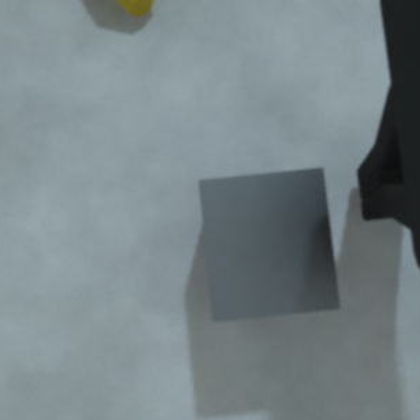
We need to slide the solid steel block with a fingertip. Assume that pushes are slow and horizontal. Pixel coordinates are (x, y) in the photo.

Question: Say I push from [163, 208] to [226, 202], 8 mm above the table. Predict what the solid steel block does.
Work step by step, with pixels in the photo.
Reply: In the photo, it goes mostly right.
The center of mass is at [266, 249].
The push's line passes above the center of mass.
Pushing right, above the center of mass, turns it clockwise.
Answer: It slides, and turns clockwise by about 15° (seen from above).
